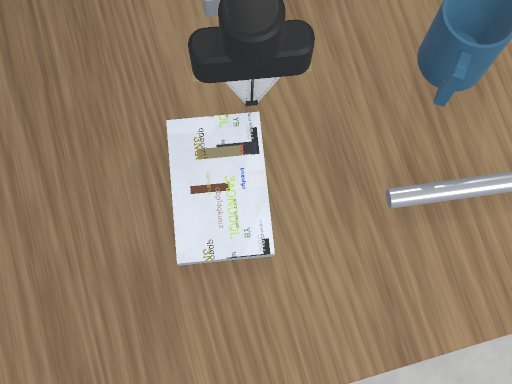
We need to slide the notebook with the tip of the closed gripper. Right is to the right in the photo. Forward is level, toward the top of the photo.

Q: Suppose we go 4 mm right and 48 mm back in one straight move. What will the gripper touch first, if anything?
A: The notebook
